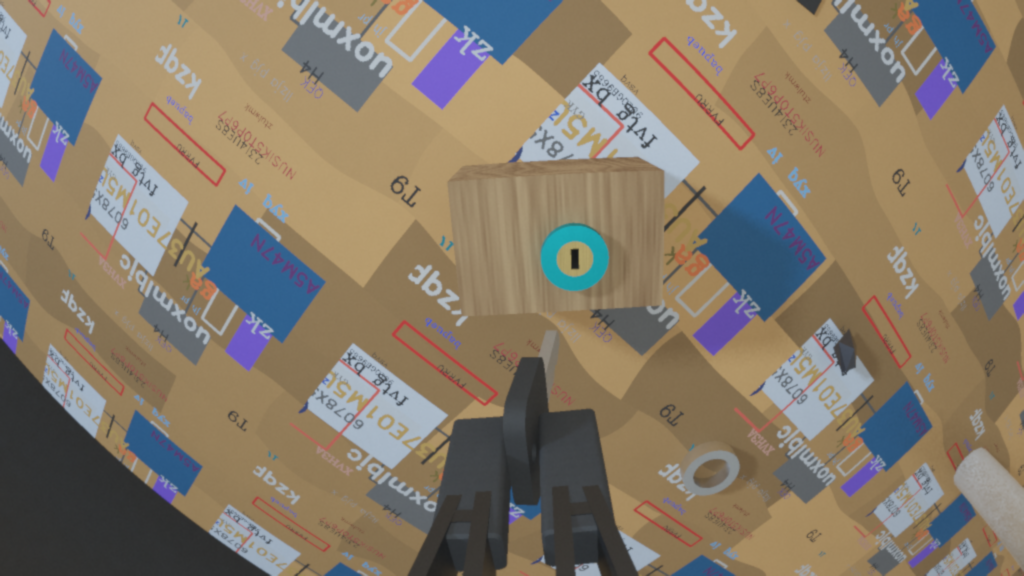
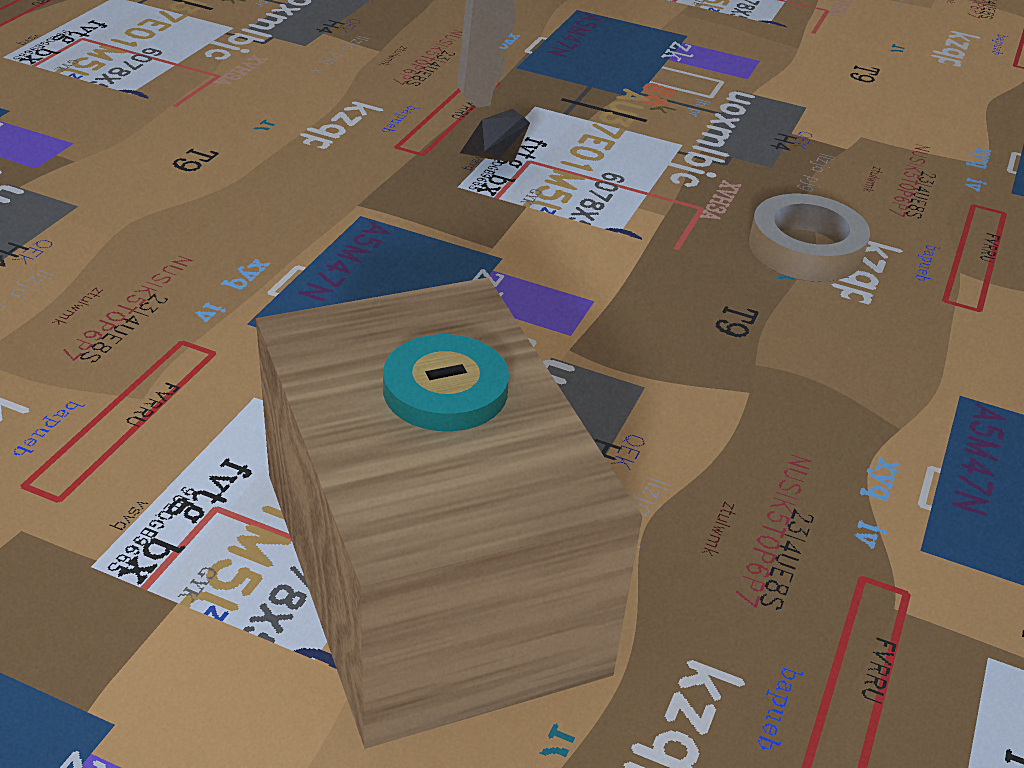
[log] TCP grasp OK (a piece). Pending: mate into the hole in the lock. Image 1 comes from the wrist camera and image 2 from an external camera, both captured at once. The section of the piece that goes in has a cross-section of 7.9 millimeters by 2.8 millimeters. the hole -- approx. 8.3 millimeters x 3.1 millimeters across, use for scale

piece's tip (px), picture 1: (554, 339)
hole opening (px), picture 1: (574, 259)
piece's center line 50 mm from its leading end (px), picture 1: (520, 464)
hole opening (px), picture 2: (446, 372)
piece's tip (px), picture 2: (480, 101)
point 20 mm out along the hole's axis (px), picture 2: (449, 293)
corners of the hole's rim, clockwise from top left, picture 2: (424, 371), (462, 364), (467, 373), (429, 380)
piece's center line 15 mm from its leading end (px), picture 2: (490, 23)
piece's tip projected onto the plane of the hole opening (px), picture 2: (465, 405)
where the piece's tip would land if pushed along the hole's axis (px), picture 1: (545, 261)
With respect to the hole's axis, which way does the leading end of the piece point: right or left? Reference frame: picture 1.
right
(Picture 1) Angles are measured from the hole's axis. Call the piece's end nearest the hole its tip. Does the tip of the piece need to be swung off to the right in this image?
No.
